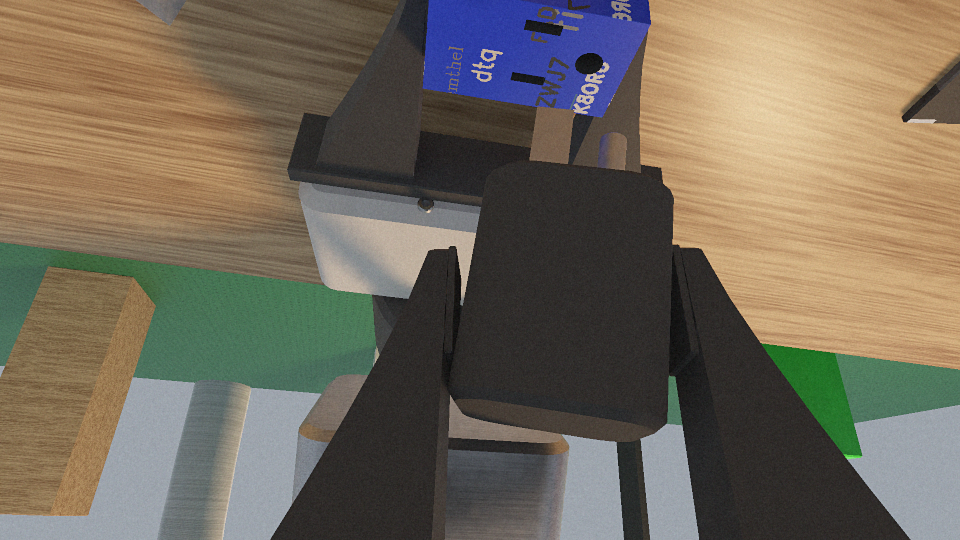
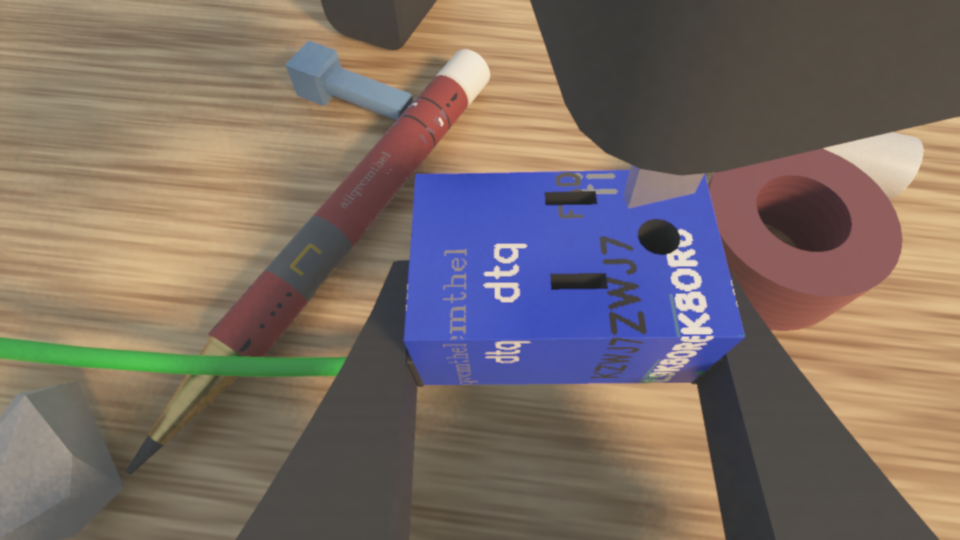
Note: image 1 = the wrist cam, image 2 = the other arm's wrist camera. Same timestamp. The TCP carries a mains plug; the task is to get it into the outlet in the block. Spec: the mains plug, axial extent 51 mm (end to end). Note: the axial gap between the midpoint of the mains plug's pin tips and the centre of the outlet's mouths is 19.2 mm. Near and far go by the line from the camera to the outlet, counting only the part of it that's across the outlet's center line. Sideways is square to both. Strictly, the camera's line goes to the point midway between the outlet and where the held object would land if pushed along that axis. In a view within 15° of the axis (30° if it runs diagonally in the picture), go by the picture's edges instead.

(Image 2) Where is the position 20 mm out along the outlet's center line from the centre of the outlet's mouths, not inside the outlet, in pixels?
[653, 131]

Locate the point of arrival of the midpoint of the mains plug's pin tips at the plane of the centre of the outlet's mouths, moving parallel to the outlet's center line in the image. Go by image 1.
[579, 59]

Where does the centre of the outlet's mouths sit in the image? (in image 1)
[560, 59]

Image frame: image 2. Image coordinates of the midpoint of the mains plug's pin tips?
[687, 130]

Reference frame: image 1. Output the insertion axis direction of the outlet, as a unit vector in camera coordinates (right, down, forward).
[0.07, -0.90, 0.44]

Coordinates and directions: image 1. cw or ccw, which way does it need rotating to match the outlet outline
cw

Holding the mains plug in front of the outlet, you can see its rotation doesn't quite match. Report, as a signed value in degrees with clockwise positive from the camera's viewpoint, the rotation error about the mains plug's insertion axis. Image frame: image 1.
-11.0 degrees

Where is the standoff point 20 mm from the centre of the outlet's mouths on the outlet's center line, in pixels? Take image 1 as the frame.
[560, 138]

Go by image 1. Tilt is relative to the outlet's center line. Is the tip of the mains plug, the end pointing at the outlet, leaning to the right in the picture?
Yes

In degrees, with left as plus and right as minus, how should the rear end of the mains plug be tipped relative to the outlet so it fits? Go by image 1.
-5.9°

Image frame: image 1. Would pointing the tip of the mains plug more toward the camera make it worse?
Yes

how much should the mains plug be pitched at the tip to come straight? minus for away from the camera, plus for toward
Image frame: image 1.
-3.1°

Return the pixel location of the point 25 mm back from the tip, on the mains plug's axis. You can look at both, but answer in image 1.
[567, 259]

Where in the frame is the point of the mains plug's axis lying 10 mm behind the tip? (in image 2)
[718, 53]

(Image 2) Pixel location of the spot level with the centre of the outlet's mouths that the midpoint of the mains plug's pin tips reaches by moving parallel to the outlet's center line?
[641, 232]

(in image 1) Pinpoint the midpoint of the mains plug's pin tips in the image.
[580, 135]

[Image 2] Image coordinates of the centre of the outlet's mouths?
[613, 237]
